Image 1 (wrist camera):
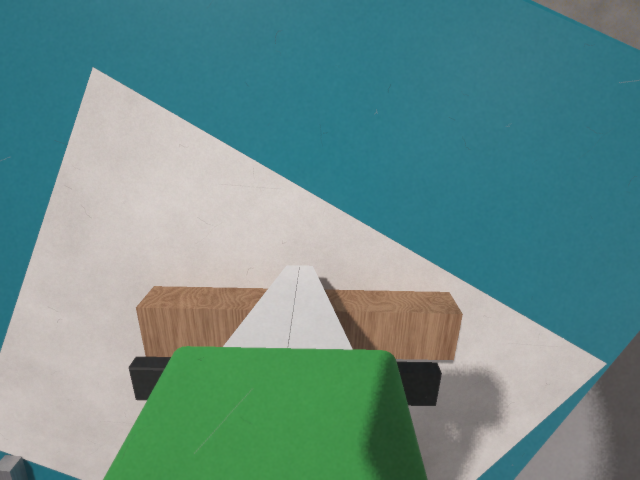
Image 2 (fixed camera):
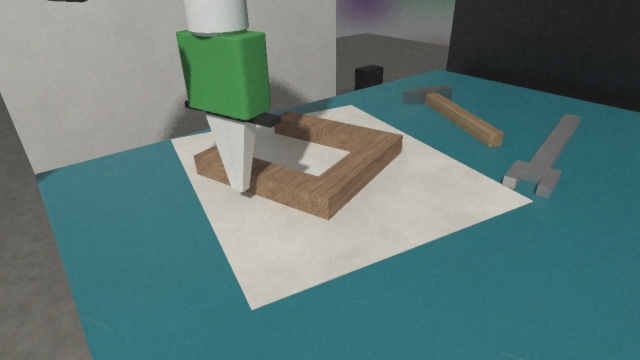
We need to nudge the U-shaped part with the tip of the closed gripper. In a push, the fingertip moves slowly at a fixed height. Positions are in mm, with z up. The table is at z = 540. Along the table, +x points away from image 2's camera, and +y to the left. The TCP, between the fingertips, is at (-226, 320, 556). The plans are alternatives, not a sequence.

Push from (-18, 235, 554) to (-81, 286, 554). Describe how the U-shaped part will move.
It slides, and turns counterclockwise by about 15° (seen from above).

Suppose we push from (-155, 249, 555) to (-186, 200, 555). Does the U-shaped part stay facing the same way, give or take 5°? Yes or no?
Yes

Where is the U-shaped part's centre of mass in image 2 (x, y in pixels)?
(315, 157)

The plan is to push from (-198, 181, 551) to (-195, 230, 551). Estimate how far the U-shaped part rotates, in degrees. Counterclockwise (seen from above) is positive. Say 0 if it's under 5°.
-11

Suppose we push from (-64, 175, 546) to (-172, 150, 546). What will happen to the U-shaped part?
It slides, and turns clockwise by about 20° (seen from above).

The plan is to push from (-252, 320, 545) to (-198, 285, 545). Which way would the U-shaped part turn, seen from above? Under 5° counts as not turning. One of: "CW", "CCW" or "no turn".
no turn

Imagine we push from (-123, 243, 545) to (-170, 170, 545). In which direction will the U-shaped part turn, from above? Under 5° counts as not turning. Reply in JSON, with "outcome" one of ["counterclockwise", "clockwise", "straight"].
{"outcome": "clockwise"}

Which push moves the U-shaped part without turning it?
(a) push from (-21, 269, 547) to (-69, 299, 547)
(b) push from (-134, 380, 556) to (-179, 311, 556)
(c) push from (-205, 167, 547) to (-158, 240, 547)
(c)
